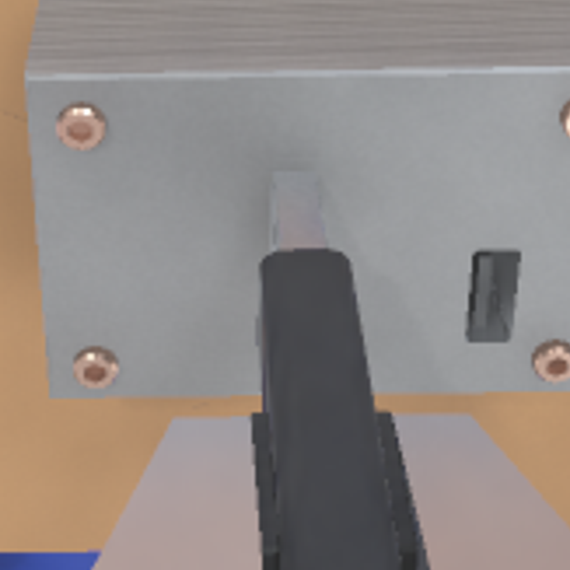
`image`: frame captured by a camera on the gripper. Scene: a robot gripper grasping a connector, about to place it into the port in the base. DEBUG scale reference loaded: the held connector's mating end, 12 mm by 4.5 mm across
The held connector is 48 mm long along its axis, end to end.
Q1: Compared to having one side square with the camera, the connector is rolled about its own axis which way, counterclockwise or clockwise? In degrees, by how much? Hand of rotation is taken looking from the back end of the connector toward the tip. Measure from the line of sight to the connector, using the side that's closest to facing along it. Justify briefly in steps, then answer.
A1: Across its tip, its midline runs from (271, 214) to (314, 214)
Square to the camera, that would run from (271, 216) to (314, 212)
So it's rolled about 6° clockwise
=> 6° clockwise
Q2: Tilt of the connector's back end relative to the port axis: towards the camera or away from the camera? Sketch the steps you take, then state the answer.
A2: Tip at (292, 214)
30 mm back along its center line: (322, 461)
If it were straight, that would be at (320, 442)
The difference has a component of 20.0 px away from the camera
At about 8.86 px/mm, that's 20.0 / 8.86 = 2.3 mm
Its back end leans asin(2.3 / 30) = 4° that way, so its tip points towards the camera
=> Away
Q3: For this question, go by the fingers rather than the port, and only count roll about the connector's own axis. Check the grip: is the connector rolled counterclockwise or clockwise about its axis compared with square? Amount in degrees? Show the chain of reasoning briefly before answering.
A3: Across its tip, its midline runs from (271, 214) to (314, 214)
Square in the fingers, that would run from (271, 214) to (314, 214)
So it's rolled about 0°
=> 0°
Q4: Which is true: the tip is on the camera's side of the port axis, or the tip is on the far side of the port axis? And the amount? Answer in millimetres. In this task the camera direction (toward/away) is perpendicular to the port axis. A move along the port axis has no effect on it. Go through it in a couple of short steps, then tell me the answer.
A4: Tip at (292, 214), port at (492, 297)
Gap along the axis ≈ 0.6 mm
Pushed straight in, it lands at (292, 210)
Its miss has a component of 122.4 px towards the camera
Scale that way ≈ 7.49 px/mm
Offset = 122.4 / 7.49 = 16.3 mm
=> 16.3 mm to the camera's side
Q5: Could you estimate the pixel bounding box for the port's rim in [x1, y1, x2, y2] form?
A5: [464, 250, 521, 342]
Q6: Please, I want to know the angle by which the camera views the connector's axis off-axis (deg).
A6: 43
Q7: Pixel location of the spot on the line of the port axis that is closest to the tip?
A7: (493, 301)
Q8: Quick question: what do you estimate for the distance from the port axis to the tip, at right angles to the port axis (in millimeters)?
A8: 24.8
